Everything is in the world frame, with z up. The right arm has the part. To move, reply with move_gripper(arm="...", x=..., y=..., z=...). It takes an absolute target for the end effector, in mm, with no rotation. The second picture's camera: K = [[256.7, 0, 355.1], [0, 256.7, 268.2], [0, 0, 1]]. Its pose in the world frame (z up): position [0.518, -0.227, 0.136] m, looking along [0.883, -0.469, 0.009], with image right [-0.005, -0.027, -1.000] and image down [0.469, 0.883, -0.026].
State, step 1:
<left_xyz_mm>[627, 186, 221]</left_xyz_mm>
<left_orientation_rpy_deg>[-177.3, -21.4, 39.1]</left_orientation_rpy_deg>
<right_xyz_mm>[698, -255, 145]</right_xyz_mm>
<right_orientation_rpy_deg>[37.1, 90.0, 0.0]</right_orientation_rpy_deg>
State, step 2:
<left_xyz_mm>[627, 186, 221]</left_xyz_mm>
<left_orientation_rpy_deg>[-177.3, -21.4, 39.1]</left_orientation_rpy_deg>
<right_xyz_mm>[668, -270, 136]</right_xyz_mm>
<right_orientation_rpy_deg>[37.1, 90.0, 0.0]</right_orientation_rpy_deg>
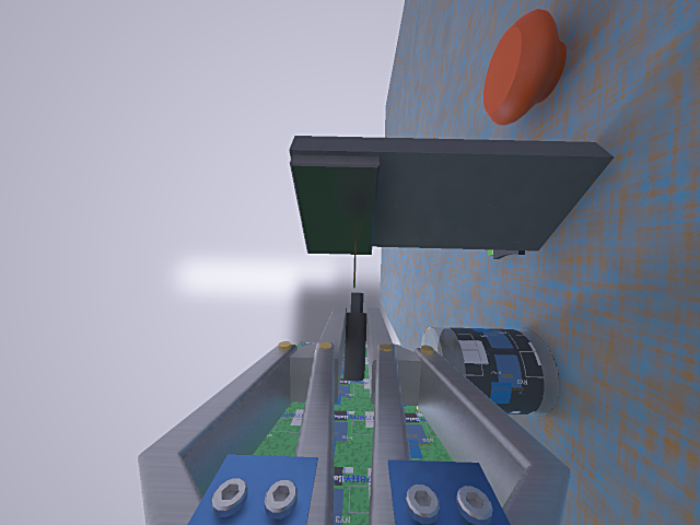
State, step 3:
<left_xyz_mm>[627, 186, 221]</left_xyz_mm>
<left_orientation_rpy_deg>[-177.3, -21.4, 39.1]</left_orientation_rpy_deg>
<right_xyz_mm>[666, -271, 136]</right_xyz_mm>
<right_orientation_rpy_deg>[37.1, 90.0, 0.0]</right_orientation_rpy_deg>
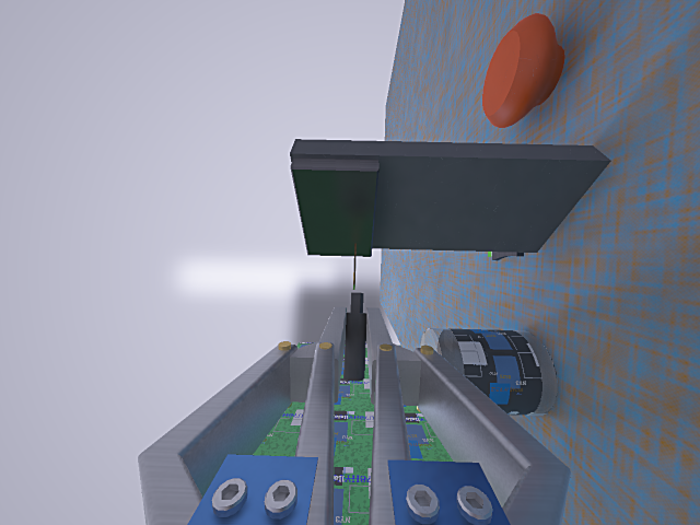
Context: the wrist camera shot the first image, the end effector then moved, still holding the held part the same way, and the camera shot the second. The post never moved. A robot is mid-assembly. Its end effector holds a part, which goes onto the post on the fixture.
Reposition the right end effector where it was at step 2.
move_gripper(arm="right", x=668, y=-270, z=136)
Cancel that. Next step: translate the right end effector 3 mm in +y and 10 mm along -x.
move_gripper(arm="right", x=656, y=-268, z=136)
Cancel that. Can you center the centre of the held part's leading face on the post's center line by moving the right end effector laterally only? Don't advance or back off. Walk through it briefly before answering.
Now at [666, -271, 136]
Move by [2, 0, 2]
x: 666 + 2 = 668
y: -271 + 0 = -271
z: 136 + 2 = 138
Answer: move_gripper(arm="right", x=668, y=-271, z=138)
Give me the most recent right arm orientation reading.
[37.1, 90.0, 0.0]
